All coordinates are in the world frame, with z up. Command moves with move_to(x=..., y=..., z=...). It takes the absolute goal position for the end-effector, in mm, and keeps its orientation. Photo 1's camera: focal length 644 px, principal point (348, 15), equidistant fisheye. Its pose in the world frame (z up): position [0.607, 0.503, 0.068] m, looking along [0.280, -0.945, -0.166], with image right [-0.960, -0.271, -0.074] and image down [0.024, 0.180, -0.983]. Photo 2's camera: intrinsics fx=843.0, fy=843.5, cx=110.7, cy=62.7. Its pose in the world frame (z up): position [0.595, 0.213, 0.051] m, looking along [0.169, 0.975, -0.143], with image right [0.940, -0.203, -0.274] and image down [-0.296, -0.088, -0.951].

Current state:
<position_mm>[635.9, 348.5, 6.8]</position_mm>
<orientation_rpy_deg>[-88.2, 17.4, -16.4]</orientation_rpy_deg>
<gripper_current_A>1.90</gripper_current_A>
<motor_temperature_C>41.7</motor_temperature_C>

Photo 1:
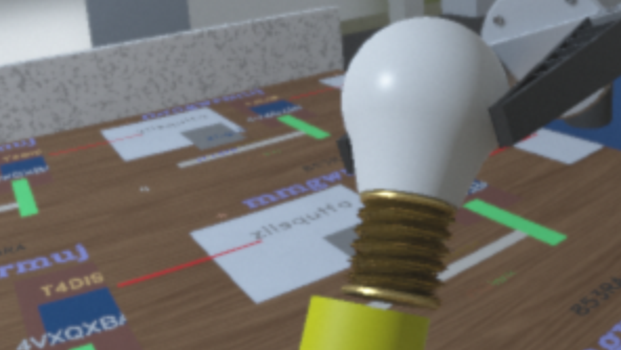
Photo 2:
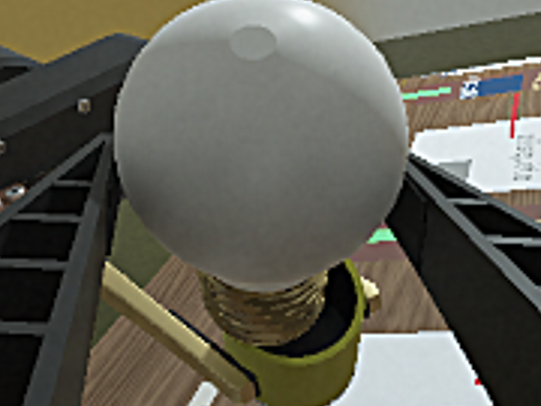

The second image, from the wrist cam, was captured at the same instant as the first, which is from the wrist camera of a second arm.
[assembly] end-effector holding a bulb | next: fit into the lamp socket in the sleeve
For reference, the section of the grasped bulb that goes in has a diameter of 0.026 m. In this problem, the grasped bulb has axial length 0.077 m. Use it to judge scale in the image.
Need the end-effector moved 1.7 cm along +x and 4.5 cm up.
move_to(x=652.9, y=348.5, z=51.8)
